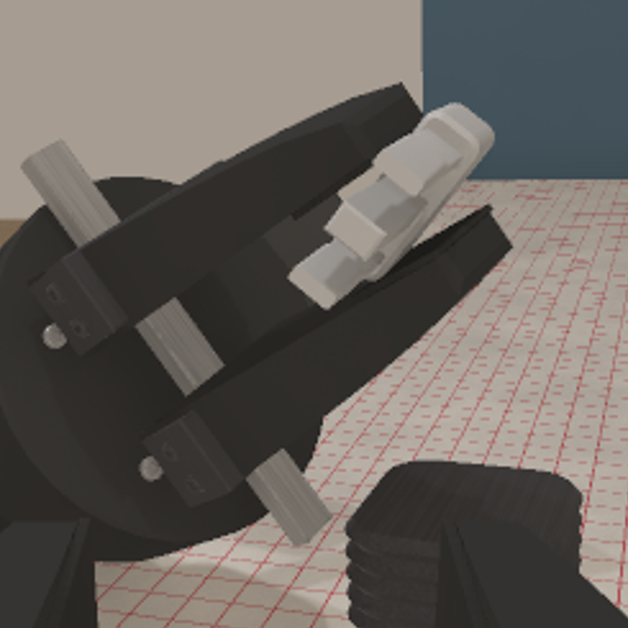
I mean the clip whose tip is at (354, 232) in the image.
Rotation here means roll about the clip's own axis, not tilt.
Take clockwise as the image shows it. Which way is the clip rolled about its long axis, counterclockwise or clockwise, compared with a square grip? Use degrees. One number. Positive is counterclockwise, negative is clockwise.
18
